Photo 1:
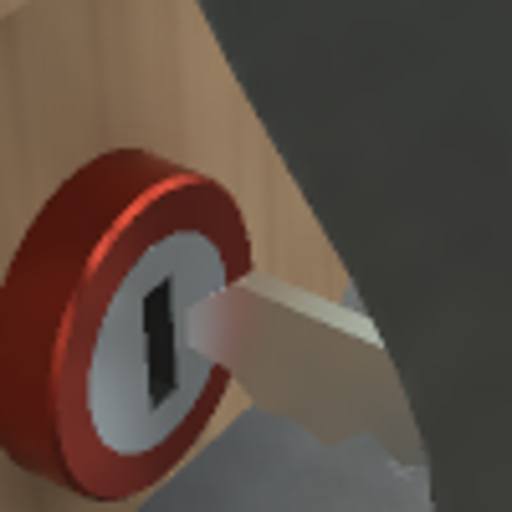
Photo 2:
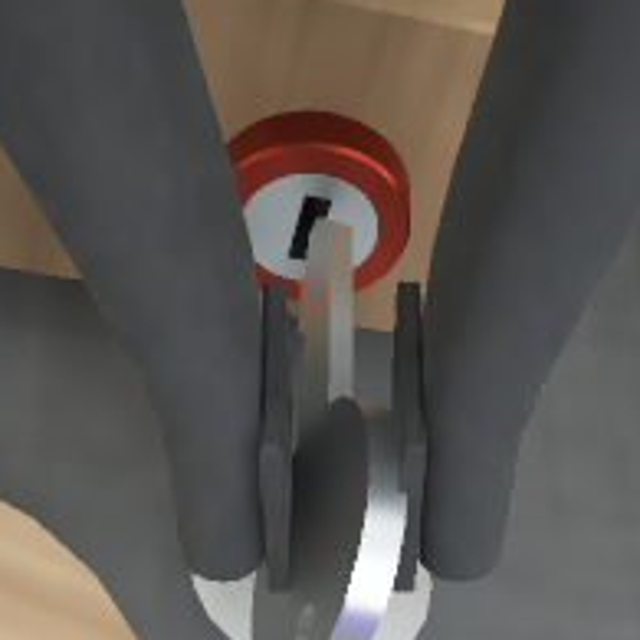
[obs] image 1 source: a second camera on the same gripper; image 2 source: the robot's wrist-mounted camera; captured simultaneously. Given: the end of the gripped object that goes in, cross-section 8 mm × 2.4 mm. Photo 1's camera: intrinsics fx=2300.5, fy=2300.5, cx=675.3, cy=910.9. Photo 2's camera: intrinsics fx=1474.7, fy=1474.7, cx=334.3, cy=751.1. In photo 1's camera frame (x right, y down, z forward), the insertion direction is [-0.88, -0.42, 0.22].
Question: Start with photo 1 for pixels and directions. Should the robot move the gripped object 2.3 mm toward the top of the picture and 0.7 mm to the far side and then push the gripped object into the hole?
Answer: No. That move goes the wrong way. Turn the gripped object 10 degrees counterclockwise, as seen from its back end. Shift the gripped object 2.3 mm toward the bottom of the picture and 0.7 mm to the far side. Then guide it straight in.
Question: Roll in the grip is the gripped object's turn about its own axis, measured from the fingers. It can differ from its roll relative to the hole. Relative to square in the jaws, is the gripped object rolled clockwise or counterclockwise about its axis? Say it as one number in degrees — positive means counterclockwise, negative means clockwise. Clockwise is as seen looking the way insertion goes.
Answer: -24
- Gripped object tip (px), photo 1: (198, 319)
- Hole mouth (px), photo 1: (159, 344)
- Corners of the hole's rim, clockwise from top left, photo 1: (141, 298), (169, 274), (177, 388), (150, 412)
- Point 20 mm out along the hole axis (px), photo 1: (444, 468)
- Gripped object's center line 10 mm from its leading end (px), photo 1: (339, 380)
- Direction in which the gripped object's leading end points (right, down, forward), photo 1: [-0.88, -0.42, 0.22]
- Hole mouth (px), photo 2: (309, 229)
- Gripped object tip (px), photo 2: (324, 230)
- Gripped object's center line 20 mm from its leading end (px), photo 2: (323, 385)
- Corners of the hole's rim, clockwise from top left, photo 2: (304, 194), (332, 199), (313, 262), (287, 257)
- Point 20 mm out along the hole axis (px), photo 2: (309, 381)
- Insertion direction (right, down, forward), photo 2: [-0.01, -0.89, 0.46]
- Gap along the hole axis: 2.2 mm
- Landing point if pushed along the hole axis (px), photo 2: (324, 214)
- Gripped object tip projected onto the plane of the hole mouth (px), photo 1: (167, 305)
